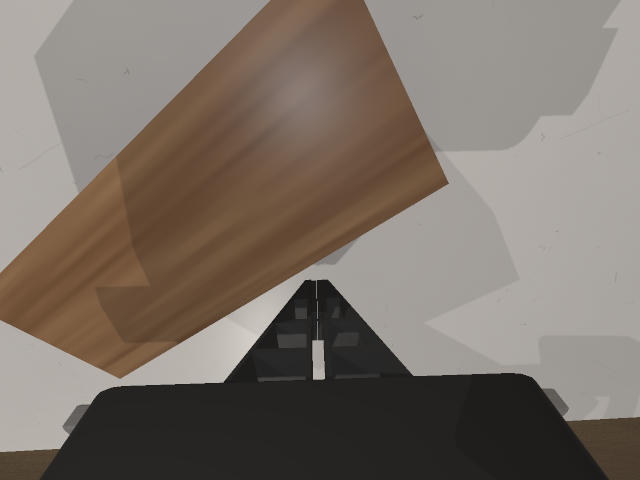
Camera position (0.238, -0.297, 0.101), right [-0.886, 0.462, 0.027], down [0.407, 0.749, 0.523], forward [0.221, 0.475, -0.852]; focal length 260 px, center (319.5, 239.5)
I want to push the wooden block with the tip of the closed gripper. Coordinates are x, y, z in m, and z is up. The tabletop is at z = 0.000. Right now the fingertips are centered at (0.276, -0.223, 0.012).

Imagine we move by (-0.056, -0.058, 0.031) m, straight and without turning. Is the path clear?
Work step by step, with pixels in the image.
Path of the gripper's tip: (316, 293) to (430, 114)
Height above the table: 0.012 m to 0.043 m
After 0.033 m, a finger hits the wooden block at (294, 274).
Answer: No
